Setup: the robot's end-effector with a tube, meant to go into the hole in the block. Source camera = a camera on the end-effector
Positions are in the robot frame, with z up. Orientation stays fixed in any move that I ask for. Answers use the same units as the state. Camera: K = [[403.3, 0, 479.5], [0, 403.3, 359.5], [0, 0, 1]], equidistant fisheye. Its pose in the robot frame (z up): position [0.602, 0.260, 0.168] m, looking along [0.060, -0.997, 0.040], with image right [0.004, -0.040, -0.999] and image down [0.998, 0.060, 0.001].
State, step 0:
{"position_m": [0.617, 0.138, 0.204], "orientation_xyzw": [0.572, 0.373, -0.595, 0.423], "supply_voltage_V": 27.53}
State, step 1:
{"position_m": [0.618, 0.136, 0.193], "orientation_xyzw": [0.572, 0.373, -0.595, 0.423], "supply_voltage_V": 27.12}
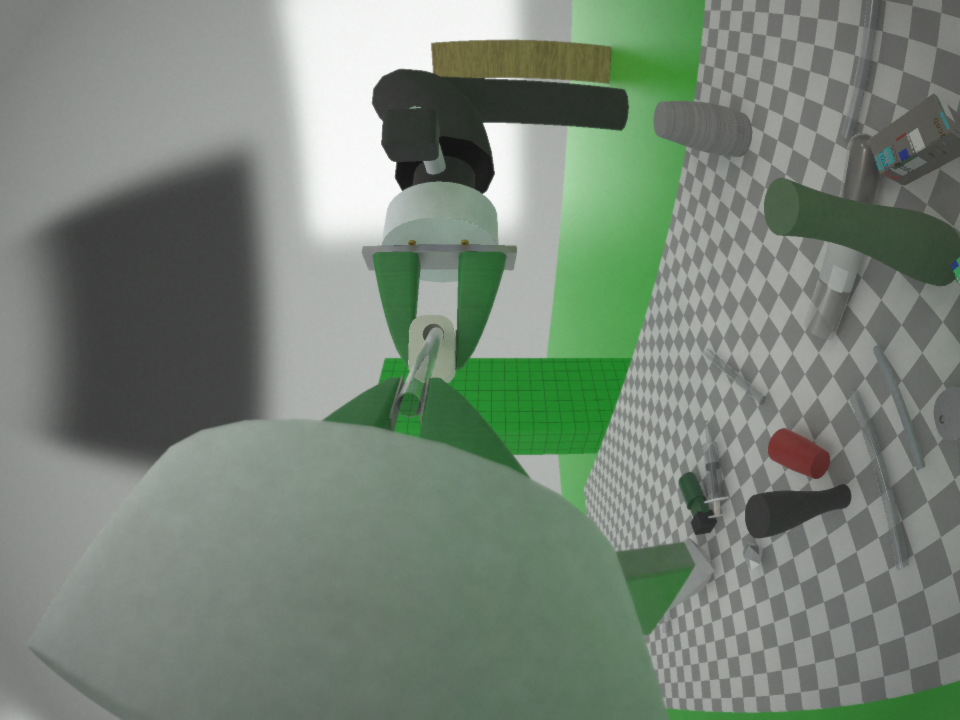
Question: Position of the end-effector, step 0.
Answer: [0.617, 0.138, 0.204]

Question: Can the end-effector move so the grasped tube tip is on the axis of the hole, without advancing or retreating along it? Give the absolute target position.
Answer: [0.617, 0.136, 0.195]

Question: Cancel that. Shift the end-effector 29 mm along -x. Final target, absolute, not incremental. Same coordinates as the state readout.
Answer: [0.589, 0.136, 0.193]
